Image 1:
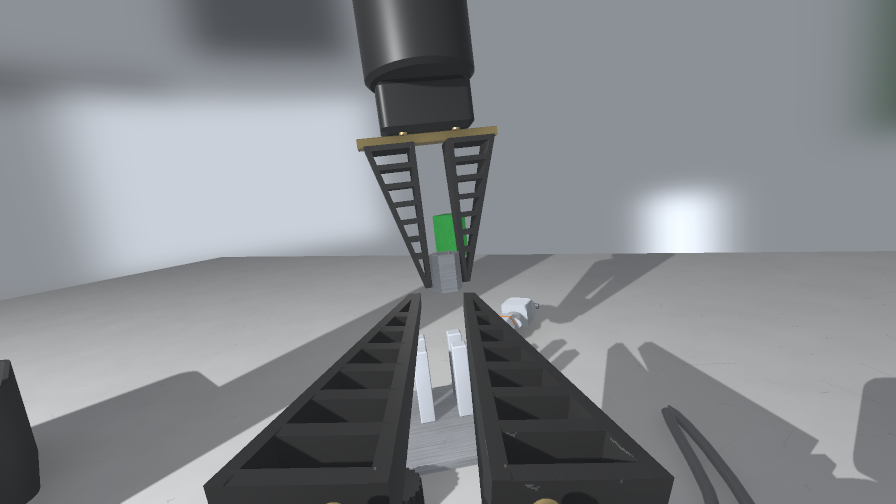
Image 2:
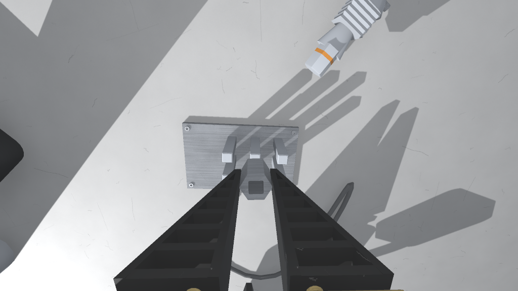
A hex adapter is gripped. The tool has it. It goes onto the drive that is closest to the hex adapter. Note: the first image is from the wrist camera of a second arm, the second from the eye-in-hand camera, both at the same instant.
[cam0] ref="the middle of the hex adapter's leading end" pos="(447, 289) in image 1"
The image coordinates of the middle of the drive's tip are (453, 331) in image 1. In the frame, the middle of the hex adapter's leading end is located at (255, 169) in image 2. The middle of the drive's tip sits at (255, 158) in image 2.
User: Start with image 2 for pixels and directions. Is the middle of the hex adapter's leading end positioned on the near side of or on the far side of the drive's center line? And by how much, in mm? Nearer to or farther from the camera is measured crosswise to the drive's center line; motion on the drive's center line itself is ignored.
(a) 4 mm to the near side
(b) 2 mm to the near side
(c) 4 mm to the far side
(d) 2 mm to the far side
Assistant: a

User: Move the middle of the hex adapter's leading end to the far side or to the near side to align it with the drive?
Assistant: far side
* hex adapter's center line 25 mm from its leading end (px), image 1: (443, 254)
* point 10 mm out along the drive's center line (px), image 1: (451, 317)
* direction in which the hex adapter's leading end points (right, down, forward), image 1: [0.10, 0.98, 0.14]
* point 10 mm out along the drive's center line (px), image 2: (255, 163)
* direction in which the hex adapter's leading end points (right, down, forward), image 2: [-0.03, -0.35, 0.94]
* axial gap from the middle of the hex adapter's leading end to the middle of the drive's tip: 29 mm
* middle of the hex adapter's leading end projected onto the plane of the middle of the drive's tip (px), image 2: (255, 154)
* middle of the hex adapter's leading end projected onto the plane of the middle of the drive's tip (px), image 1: (452, 329)
